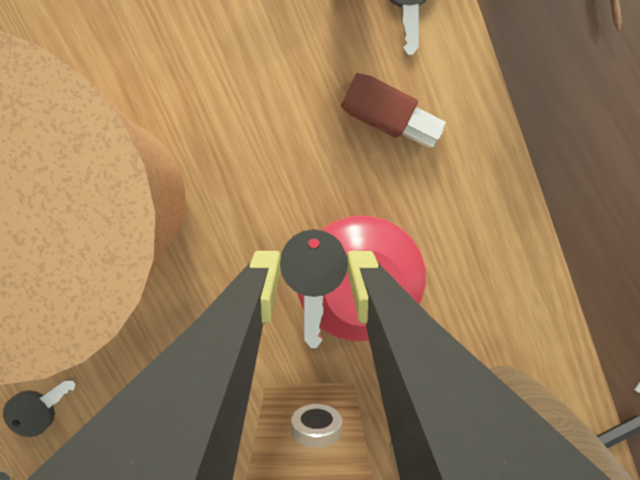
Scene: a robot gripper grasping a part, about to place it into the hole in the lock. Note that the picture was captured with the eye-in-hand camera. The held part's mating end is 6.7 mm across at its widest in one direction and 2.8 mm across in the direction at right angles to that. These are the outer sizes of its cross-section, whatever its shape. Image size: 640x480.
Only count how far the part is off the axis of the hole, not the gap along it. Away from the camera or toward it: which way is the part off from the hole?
toward

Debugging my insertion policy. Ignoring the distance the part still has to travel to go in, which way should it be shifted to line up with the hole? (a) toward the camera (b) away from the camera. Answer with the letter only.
b

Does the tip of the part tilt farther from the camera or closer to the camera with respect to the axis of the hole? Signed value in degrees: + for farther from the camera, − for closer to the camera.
0
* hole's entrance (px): x=316, y=418
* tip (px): x=313, y=346
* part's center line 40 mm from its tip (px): x=313, y=238
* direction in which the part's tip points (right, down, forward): [0.00, 0.98, 0.18]
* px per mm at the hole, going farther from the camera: 1.6
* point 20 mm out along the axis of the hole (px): x=316, y=370
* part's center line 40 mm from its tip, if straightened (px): x=313, y=238
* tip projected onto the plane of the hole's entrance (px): x=313, y=424
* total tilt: 0 degrees
